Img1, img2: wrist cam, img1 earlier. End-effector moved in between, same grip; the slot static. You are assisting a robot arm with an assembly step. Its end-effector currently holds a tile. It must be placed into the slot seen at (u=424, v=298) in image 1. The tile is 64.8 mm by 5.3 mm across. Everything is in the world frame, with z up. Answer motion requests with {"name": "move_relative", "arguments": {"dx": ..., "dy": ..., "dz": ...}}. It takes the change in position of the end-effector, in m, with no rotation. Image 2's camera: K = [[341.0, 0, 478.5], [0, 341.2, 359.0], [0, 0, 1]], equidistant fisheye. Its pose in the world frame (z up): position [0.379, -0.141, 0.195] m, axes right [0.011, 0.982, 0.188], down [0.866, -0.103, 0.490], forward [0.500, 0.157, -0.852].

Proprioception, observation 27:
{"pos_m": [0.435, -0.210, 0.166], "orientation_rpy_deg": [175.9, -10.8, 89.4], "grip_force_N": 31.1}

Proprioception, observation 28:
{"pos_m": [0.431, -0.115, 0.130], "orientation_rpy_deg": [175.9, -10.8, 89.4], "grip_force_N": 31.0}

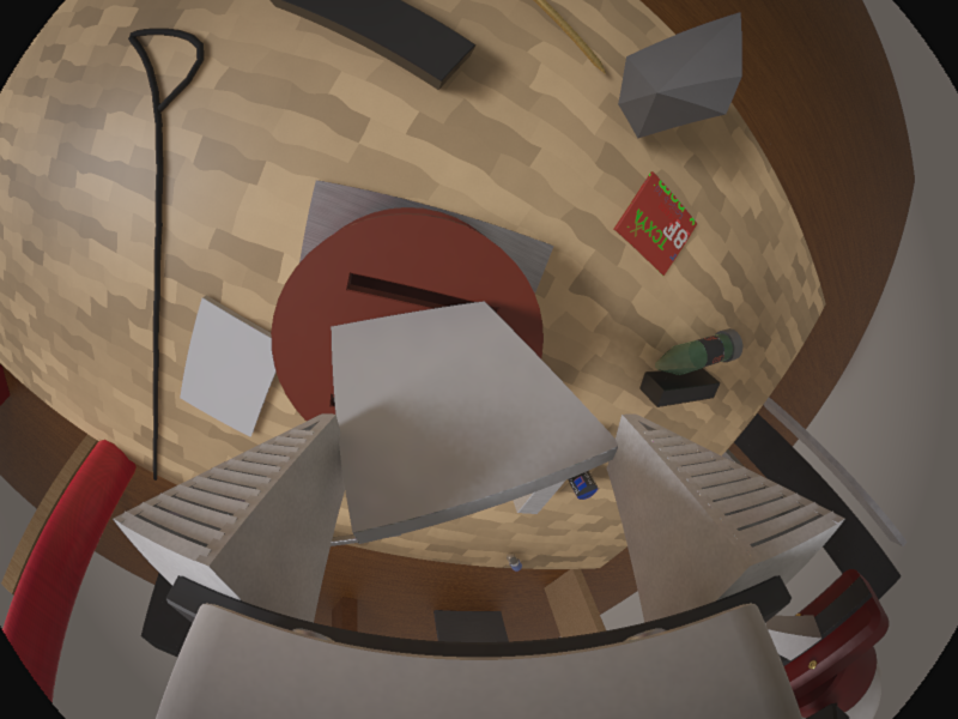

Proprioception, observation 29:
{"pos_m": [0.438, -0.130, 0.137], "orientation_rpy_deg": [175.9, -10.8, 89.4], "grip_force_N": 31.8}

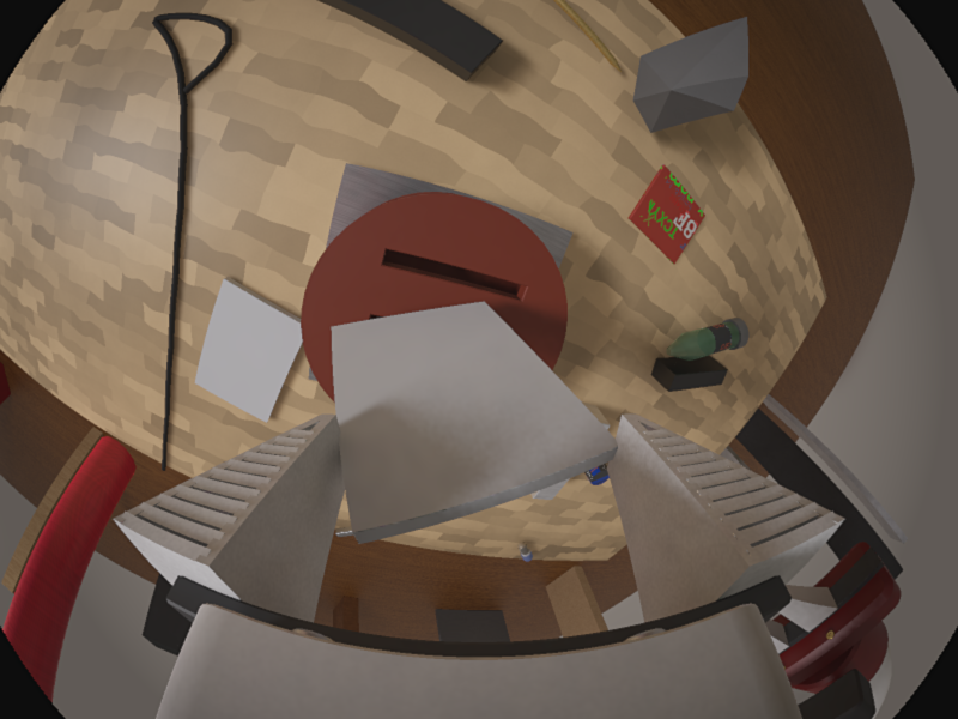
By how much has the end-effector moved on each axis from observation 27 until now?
[0.003, 0.080, -0.029]
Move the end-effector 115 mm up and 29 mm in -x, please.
{"name": "move_relative", "arguments": {"dx": -0.029, "dy": 0.000, "dz": 0.115}}
